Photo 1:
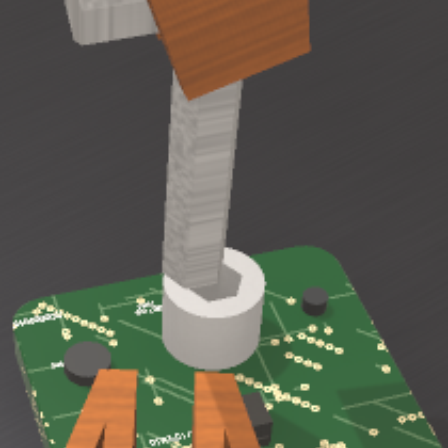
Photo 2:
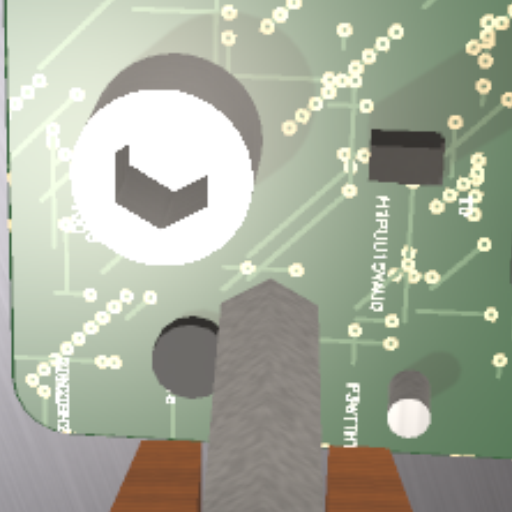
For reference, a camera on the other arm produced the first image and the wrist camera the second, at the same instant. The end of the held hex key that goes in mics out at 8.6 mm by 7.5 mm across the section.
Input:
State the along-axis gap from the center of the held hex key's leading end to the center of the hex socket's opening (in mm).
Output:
14

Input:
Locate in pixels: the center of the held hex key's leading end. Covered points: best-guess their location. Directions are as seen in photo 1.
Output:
(192, 269)

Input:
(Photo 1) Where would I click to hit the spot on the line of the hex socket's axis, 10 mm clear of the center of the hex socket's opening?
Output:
(217, 231)

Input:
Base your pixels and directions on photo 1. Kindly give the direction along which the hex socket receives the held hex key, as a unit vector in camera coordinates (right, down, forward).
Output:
[0.01, 0.65, 0.76]

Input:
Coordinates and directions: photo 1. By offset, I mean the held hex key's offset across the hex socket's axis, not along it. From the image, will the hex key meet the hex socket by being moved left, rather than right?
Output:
No

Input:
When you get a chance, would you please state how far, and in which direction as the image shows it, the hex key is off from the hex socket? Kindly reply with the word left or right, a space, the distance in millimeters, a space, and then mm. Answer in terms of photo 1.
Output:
left 3 mm

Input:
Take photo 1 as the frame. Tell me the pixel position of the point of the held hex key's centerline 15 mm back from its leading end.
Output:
(199, 188)

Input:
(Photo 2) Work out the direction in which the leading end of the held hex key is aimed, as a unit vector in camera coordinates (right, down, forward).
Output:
[0.05, -0.43, 0.90]

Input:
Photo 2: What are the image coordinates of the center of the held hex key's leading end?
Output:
(268, 327)

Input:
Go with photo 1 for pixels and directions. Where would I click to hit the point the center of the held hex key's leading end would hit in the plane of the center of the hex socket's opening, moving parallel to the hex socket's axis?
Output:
(188, 338)

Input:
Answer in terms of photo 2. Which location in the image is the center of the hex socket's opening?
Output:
(161, 179)

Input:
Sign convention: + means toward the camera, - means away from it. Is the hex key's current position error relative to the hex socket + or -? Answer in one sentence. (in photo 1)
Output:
The error is +.

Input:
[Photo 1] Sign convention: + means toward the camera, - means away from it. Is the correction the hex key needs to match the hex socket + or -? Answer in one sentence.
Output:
The correction is -.

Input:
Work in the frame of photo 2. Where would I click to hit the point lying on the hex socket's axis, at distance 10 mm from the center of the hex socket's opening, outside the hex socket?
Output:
(146, 218)

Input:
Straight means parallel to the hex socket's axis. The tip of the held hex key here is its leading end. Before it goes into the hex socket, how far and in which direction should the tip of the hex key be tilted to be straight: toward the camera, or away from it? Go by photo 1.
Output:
3° toward the camera

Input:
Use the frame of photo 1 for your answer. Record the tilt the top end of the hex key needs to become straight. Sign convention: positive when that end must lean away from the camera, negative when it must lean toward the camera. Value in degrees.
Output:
3°

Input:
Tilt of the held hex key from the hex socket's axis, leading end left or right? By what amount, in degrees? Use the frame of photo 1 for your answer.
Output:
1° left

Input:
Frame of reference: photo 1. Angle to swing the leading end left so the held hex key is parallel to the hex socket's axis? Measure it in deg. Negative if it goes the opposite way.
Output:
-1

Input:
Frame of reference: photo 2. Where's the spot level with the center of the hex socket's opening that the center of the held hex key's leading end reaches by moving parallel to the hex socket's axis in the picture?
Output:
(280, 266)

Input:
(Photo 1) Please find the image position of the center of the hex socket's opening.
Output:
(214, 281)

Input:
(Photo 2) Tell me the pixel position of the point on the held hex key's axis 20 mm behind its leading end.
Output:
(265, 436)

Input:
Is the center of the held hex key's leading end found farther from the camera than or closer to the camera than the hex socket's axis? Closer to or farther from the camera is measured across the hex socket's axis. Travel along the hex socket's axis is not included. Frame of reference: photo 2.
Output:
farther

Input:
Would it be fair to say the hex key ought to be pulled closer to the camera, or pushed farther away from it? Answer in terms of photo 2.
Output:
pulled
